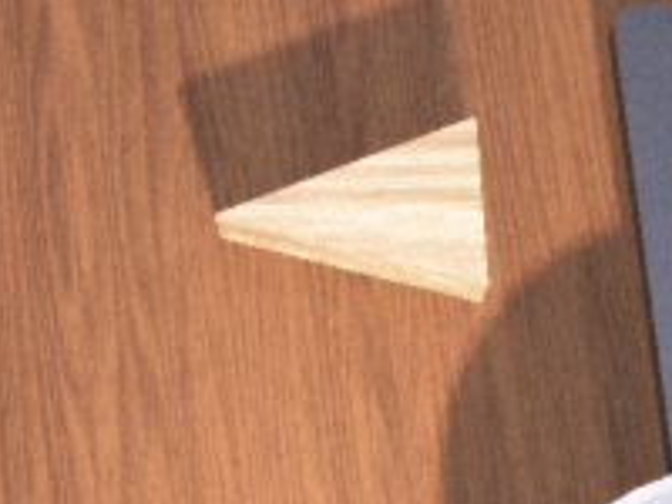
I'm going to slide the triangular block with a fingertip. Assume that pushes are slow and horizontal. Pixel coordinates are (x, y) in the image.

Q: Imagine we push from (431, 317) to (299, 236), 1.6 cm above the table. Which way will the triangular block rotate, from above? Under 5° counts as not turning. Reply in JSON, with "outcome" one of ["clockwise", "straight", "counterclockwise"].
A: {"outcome": "clockwise"}
